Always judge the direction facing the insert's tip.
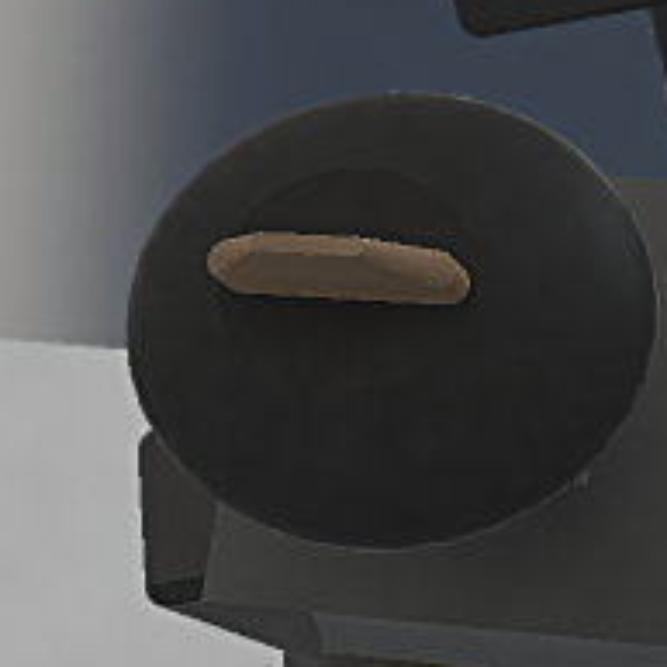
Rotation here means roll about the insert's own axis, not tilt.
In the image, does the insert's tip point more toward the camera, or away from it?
Toward
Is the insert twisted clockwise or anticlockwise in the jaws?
Clockwise
